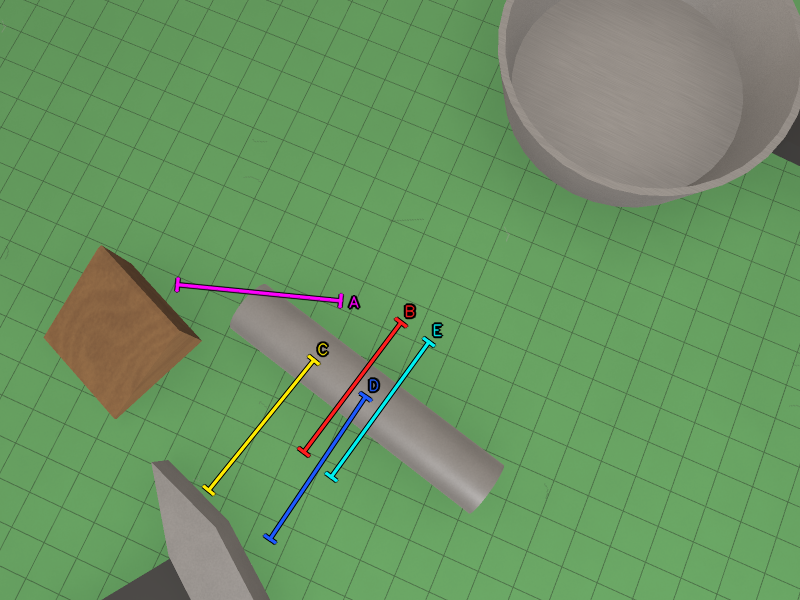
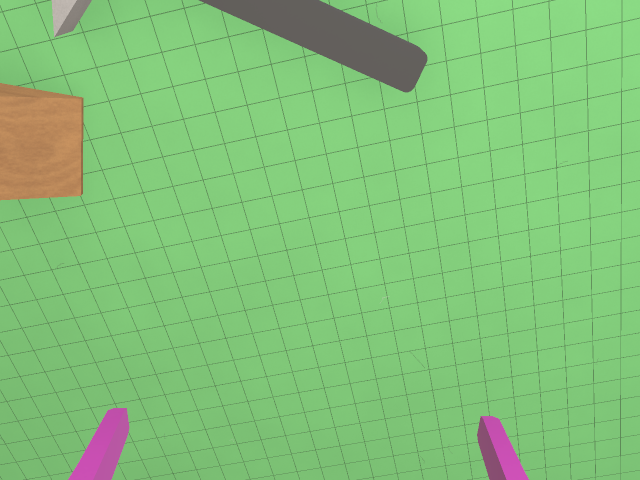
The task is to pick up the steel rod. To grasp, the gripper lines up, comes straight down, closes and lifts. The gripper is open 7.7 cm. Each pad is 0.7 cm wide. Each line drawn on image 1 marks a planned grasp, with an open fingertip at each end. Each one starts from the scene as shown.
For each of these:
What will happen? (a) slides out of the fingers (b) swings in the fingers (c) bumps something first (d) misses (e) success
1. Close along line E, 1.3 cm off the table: e
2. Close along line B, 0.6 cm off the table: e
